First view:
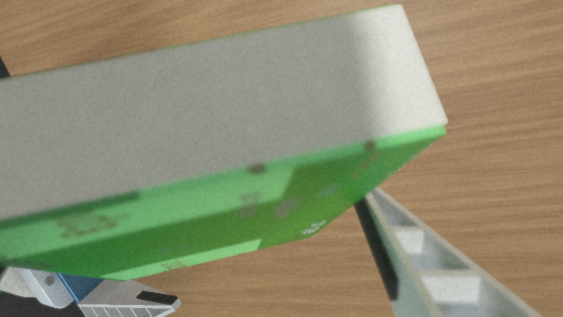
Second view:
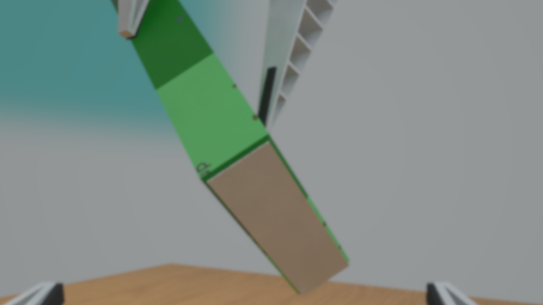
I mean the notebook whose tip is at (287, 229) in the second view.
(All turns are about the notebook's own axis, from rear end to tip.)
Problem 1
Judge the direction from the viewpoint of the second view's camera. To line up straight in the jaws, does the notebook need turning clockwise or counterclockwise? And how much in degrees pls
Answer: Counterclockwise, 12°
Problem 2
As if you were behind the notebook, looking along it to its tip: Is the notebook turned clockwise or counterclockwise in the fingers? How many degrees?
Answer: Counterclockwise, 12°
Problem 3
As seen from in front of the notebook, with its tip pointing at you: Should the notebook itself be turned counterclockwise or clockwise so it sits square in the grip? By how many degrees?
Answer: Counterclockwise, 12°
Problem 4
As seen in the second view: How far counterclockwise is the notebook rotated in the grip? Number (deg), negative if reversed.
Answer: -12
